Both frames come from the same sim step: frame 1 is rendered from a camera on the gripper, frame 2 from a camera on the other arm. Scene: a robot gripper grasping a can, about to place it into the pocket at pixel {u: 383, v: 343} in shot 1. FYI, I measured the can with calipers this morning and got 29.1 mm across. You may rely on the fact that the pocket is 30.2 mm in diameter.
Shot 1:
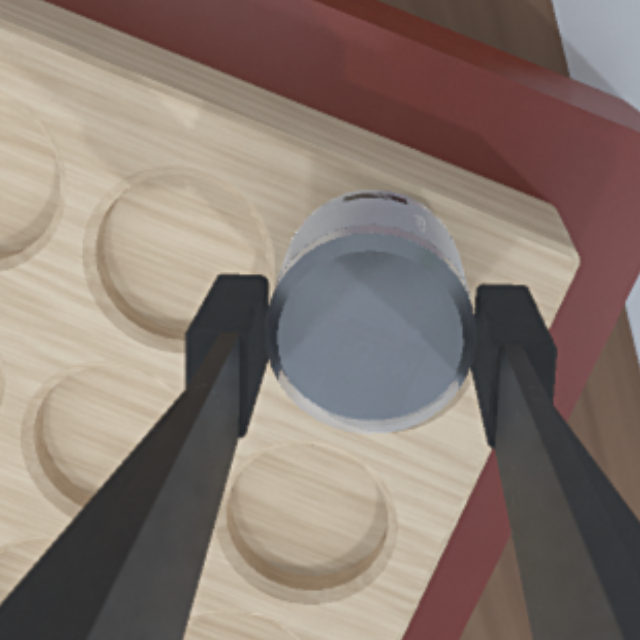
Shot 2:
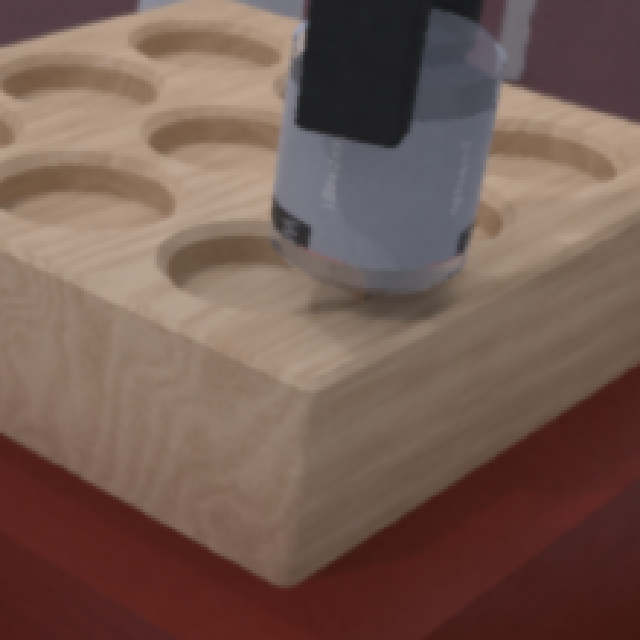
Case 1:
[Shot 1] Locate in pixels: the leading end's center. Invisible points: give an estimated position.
(372, 272)

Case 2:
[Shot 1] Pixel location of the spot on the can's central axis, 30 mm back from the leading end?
(370, 332)

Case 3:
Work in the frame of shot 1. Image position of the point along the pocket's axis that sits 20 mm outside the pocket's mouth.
(377, 389)

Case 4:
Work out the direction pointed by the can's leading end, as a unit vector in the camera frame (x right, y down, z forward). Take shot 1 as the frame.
[0.03, -0.23, 0.97]

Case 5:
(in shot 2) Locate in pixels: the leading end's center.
(365, 253)

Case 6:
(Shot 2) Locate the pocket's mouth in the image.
(268, 264)

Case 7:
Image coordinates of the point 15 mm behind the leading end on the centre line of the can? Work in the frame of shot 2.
(380, 159)

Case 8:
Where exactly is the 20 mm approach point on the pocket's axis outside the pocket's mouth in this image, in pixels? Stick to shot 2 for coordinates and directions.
(282, 137)

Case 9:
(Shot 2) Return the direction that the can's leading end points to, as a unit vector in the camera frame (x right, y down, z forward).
[-0.06, 0.83, 0.55]

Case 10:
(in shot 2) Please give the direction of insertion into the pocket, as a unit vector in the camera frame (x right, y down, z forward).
[-0.06, 0.86, 0.51]

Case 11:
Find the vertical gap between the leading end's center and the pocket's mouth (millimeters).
4.3 mm

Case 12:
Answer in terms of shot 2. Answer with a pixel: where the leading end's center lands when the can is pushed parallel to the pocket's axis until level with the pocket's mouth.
(361, 280)

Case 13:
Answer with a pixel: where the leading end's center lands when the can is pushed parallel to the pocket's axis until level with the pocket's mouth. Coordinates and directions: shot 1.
(374, 265)

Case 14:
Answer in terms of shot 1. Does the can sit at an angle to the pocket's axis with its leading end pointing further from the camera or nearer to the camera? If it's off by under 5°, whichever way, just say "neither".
neither

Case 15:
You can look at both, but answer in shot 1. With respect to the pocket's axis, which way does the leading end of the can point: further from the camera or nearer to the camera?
Further

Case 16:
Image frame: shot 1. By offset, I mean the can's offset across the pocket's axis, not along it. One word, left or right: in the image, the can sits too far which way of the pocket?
left

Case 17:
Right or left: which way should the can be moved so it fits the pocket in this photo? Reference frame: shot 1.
right

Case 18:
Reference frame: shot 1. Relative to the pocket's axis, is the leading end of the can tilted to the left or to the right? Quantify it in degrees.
Left, 2.4°

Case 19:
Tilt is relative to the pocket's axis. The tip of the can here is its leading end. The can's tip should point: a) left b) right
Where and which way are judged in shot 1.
b

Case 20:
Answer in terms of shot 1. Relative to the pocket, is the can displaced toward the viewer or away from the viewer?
Toward the viewer
